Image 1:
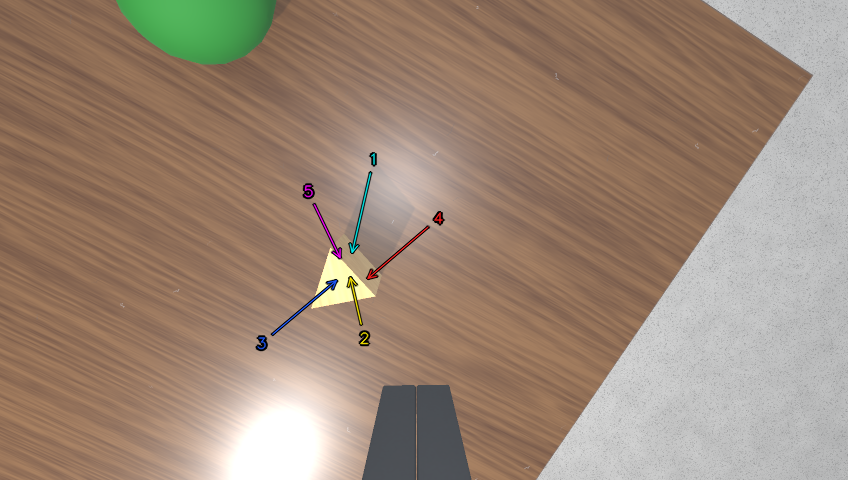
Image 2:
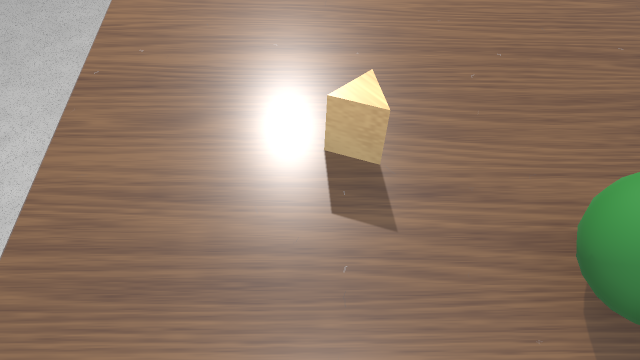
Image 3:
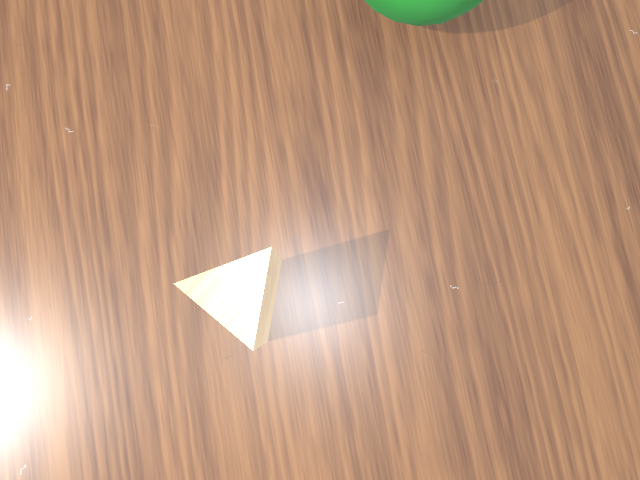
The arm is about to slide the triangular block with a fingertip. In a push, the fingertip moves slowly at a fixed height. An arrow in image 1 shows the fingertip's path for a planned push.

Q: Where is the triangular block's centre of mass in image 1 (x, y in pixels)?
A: (345, 273)
